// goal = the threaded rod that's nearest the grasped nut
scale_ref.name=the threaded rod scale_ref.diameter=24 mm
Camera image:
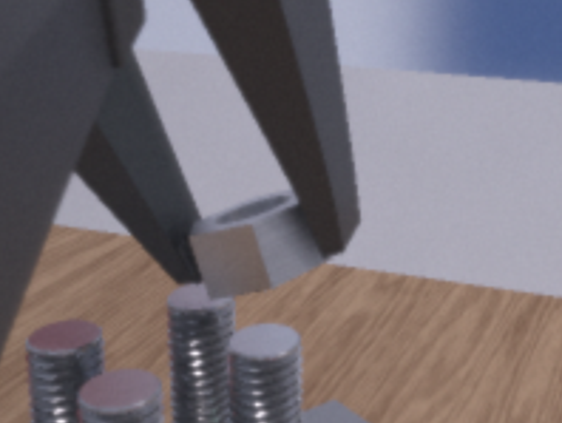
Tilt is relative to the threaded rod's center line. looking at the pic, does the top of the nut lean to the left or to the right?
left
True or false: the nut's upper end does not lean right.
true
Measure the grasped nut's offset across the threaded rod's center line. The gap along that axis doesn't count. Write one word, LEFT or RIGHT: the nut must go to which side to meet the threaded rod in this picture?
LEFT
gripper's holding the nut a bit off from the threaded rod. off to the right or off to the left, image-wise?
to the right
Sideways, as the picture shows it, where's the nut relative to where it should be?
Too far right
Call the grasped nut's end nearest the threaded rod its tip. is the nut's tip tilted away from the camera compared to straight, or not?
no
